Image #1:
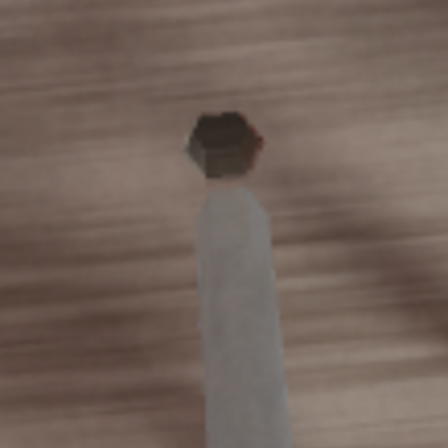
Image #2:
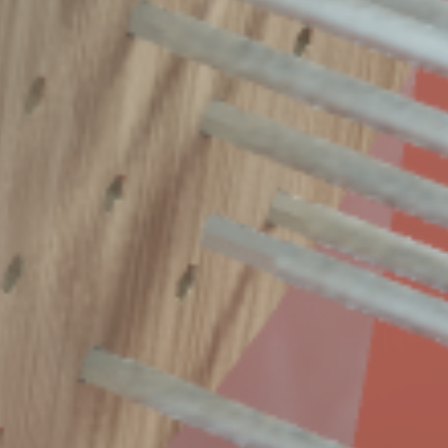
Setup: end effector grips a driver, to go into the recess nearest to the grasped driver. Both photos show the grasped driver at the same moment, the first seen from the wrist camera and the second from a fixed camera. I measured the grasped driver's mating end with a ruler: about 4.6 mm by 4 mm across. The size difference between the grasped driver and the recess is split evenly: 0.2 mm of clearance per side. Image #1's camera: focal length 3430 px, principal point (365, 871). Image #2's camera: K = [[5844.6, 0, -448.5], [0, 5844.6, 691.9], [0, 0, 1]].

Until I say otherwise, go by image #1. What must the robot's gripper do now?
It's lined up and straight, so push it straight in.
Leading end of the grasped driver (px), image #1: (231, 217)
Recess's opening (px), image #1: (222, 146)
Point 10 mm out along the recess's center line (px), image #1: (227, 203)
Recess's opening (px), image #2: (114, 194)
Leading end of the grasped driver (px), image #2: (207, 229)
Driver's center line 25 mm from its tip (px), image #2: (399, 305)
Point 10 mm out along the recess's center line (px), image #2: (189, 223)
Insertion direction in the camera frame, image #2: [-0.82, -0.38, 0.43]
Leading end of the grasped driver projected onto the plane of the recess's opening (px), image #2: (114, 193)
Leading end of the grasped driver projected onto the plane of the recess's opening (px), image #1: (225, 146)

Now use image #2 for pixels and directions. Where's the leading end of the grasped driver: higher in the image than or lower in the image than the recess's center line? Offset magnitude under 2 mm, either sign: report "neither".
neither

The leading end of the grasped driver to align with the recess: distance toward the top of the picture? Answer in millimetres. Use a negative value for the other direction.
-0.1
